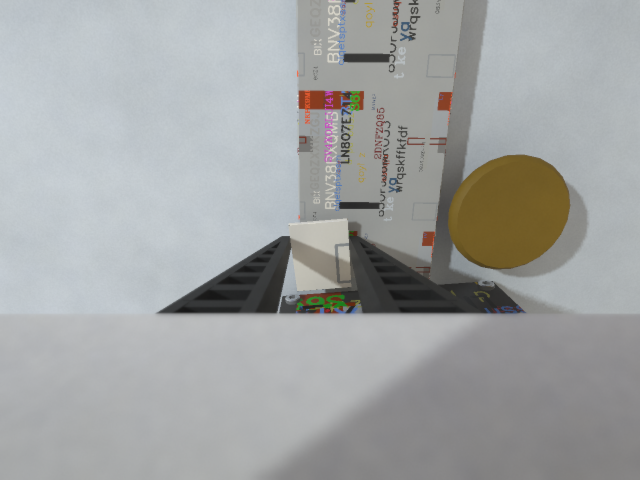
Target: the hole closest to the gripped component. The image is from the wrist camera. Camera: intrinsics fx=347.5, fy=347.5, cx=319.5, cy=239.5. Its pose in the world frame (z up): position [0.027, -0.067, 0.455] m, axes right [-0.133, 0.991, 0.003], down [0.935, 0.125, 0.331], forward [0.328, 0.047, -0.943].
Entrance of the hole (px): (327, 306)
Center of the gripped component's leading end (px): (324, 288)
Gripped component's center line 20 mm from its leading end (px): (320, 248)
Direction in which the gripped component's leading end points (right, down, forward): [0.09, 0.90, 0.42]
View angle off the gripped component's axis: 57 degrees
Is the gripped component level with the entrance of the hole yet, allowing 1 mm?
No
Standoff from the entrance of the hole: 8 mm
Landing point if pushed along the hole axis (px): (325, 303)
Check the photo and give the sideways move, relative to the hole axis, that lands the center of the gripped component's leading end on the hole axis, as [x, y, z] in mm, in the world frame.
[-0.2, 0.8, 2.3]
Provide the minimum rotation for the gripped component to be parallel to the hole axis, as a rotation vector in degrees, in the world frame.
[1, -6, 0]
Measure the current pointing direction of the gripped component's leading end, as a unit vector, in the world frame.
[0.97, 0.22, -0.10]
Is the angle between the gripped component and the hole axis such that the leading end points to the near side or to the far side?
Far side
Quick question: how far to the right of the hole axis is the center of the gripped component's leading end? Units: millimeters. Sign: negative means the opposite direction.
-1
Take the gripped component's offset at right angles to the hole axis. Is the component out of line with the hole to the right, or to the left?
left
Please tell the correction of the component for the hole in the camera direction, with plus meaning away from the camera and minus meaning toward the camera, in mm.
-2 mm
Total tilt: 6 degrees
